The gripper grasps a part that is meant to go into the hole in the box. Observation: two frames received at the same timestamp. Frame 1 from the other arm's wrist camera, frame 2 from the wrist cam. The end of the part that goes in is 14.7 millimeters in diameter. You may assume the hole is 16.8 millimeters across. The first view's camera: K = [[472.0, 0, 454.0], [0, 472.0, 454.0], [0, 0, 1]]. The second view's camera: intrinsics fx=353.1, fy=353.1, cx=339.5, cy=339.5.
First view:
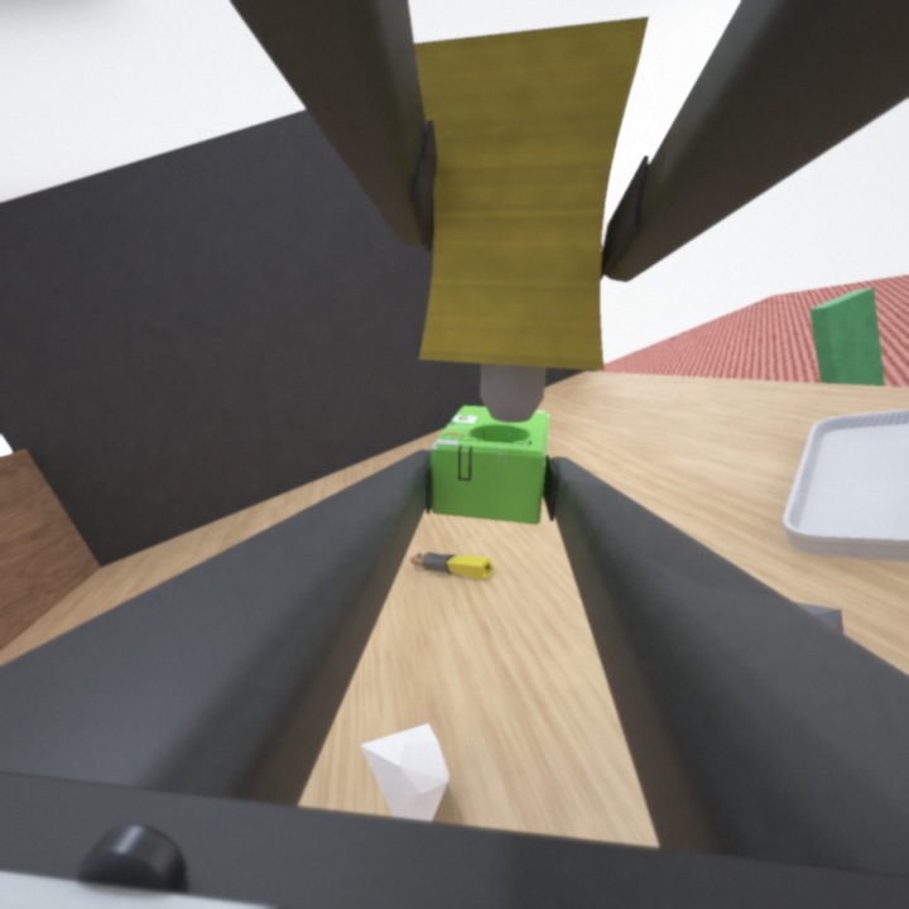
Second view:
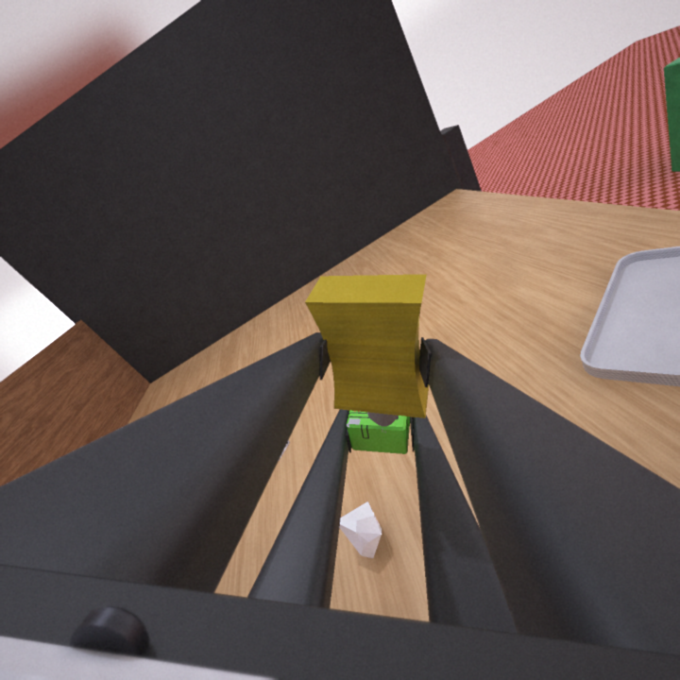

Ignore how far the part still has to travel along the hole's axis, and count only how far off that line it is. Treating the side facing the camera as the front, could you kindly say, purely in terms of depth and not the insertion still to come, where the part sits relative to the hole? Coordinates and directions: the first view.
In front of it
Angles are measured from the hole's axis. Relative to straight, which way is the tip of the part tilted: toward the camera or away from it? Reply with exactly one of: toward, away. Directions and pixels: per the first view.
away
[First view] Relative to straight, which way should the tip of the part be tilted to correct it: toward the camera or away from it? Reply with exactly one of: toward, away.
toward
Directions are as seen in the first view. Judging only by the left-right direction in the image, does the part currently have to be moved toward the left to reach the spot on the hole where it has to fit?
Yes
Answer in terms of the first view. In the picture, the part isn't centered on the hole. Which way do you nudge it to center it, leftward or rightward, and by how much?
Leftward, 3 mm
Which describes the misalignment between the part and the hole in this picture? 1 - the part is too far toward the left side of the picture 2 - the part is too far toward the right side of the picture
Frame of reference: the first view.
2
